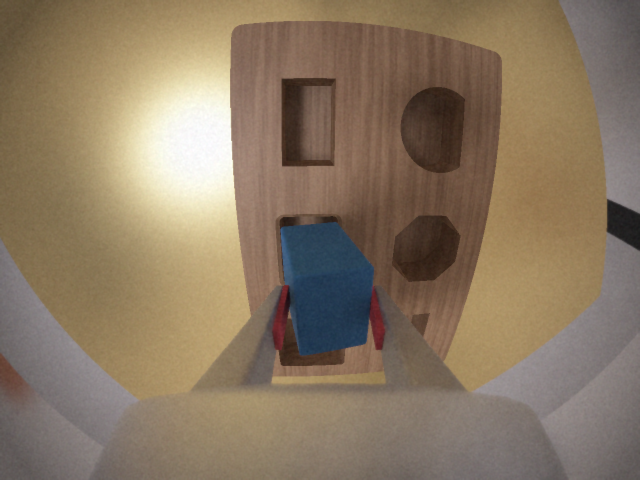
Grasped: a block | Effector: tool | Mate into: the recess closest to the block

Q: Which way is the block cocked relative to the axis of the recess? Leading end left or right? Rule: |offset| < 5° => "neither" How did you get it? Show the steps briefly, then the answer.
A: Leading end at (310, 258)
30 mm back along its center line: (324, 291)
If it were straight, that would be at (311, 293)
The difference has a component of 13.0 px right
At about 2.49 px/mm, that's 13.0 / 2.49 = 5.2 mm
Its rear end leans asin(5.2 / 30) = 10° that way, so its leading end points left
Answer: left
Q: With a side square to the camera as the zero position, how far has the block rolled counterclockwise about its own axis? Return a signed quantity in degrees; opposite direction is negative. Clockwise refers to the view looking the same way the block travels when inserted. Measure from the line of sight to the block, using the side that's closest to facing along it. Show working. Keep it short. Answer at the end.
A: Across its leading end, its midline runs from (284, 261) to (335, 255)
Square to the camera, that would run from (286, 269) to (334, 248)
So it's rolled about 19° clockwise
Answer: -19
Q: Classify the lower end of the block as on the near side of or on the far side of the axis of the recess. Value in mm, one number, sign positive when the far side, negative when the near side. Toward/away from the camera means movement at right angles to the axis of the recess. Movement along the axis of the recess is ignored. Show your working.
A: Leading end at (310, 258), recess at (309, 253)
Gap along the axis ≈ 10.9 mm
Pushed straight in, it lands at (310, 249)
Its miss has a component of 3.5 px to the near side
Scale that way ≈ 1.69 px/mm
Offset = 3.5 / 1.69 = 2.1 mm
Answer: -2.1
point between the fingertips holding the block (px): (328, 293)
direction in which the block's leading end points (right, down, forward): [-0.25, -0.39, 0.89]
